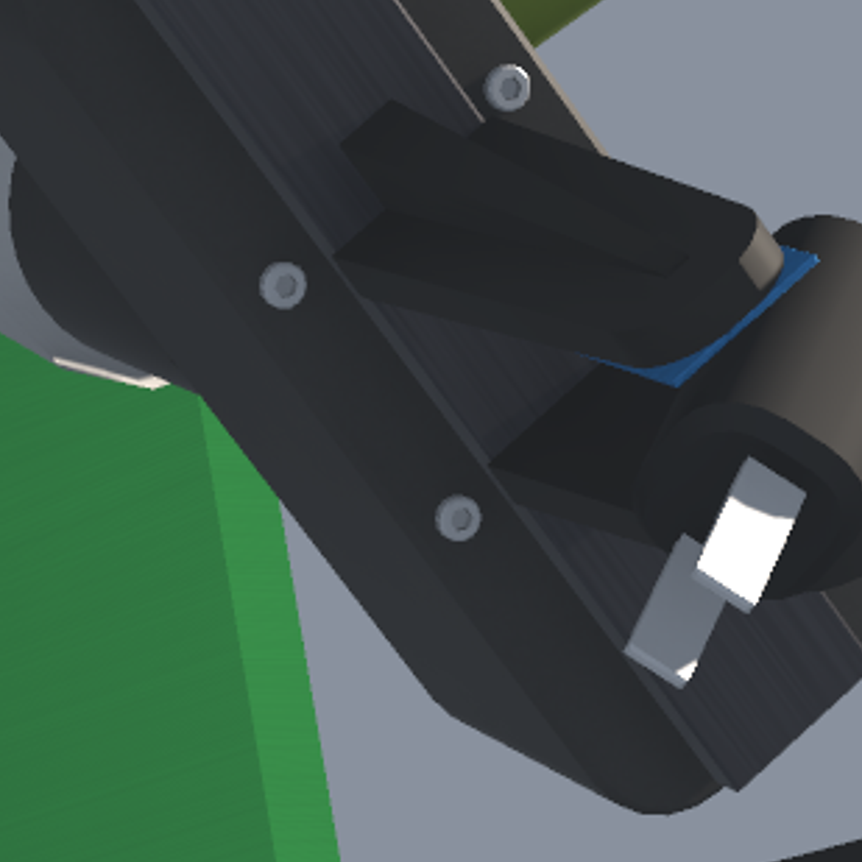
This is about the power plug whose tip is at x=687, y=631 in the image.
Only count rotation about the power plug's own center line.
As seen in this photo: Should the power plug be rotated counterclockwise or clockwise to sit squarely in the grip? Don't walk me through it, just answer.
Clockwise

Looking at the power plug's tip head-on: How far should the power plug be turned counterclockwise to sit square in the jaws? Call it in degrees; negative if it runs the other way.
-27
